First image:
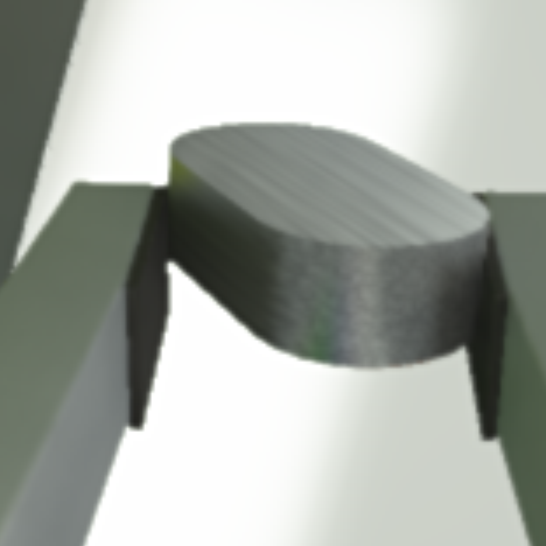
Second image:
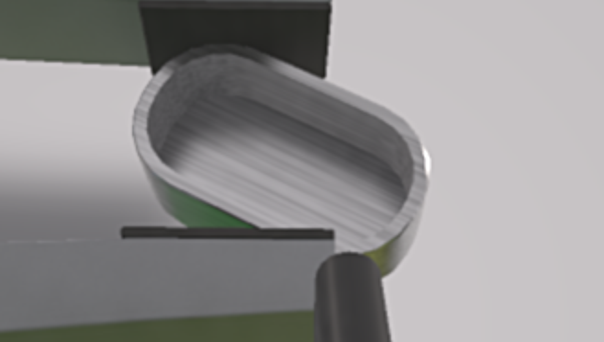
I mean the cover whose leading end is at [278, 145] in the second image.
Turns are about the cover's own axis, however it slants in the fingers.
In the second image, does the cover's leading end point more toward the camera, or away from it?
Toward
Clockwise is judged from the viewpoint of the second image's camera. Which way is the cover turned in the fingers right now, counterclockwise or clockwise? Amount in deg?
Clockwise, 28°
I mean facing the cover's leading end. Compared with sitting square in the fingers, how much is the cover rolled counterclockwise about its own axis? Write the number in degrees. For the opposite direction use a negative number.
-28
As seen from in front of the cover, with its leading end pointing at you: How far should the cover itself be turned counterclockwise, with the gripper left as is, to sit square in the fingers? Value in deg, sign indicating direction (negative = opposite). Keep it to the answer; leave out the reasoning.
28
